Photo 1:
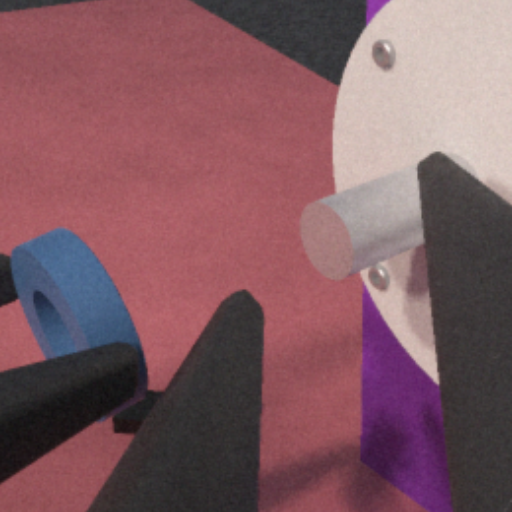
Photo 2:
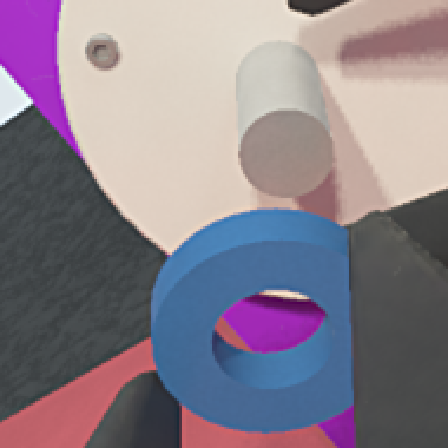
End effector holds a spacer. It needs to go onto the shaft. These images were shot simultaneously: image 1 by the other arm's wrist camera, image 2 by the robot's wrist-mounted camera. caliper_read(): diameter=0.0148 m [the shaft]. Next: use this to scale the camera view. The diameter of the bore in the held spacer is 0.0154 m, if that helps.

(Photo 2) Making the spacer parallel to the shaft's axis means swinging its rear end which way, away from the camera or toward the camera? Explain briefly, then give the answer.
If it were straight, the spacer would be seen about 28° from end-on
It's seen about 37° from end-on
Its rear end leans 37 - 28 = 9° away from the camera, so its leading end points toward the camera
Final answer: Toward

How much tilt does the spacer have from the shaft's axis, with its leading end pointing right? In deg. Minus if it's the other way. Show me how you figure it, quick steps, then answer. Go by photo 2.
Leading end at [268, 306]
10 mm back along its center line: [275, 354]
If it were straight, that would be at [271, 344]
The difference has a component of 2.8 px right
At about 8.15 px/mm, that's 2.8 / 8.15 = 0.3 mm
Its rear end leans asin(0.3 / 10) = 2° that way, so its leading end points left
Final answer: -2

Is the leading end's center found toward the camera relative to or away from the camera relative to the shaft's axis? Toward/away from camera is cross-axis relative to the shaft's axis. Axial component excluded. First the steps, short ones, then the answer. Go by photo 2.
Photo 2: leading end at [268, 306], shaft at [286, 154]
Photo 1: leading end at [99, 313], shaft at [325, 241]
Let g be the gap along the axis, d the offset away from photo 2's camera, and s the offset to the right in photo 2
s ≈ -4.5 mm
In photo 2 it looks 19.1 mm out along the axis: 0.38 g + 0.92 d + 0.02 s = 19.1
In photo 1 it looks 37.7 mm out along the axis: 0.82 g + 0.53 d - 0.23 s = 37.7
Solving: g = 42.6 mm, d = 3.3 mm
Final answer: Away
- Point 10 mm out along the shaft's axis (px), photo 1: [282, 259]
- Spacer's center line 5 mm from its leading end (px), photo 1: [70, 328]
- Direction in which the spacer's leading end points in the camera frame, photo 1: [0.78, -0.38, 0.50]
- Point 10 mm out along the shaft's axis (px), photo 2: [289, 179]
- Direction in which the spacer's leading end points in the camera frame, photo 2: [-0.08, -0.54, 0.84]
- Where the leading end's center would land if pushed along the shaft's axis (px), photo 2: [259, 175]
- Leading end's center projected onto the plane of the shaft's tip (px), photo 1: [306, 232]

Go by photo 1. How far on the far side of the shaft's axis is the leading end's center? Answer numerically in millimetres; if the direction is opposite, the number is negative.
4.8
